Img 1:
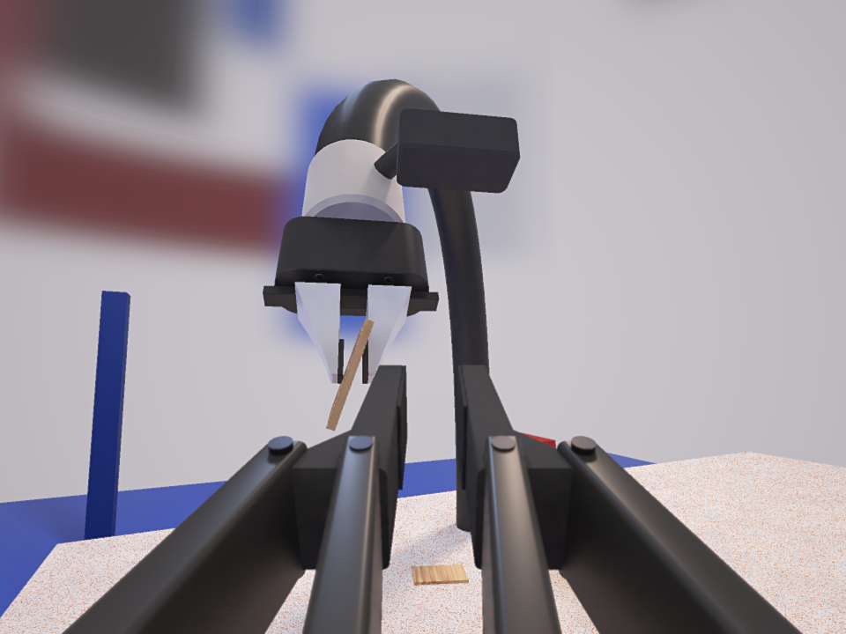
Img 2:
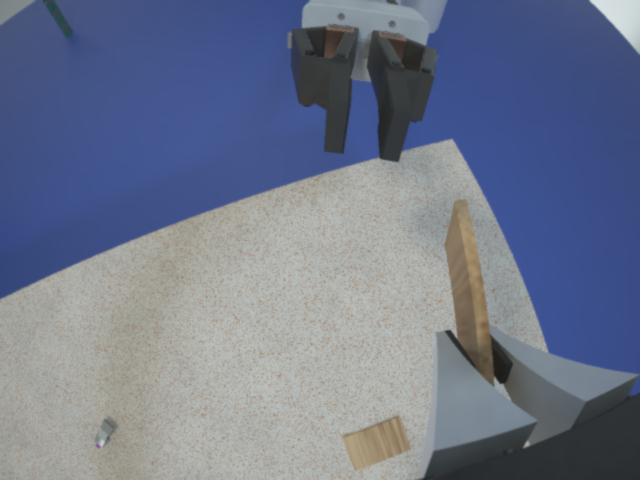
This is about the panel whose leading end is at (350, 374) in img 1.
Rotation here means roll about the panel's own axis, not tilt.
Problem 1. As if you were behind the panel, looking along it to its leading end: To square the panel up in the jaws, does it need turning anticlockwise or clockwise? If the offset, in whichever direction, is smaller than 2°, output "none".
Clockwise
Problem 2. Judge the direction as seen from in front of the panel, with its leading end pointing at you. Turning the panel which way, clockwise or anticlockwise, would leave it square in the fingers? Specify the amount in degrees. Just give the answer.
Anticlockwise, 19°
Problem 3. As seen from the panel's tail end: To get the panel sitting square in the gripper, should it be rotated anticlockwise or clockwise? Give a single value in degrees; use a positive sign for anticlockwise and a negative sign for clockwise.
-19
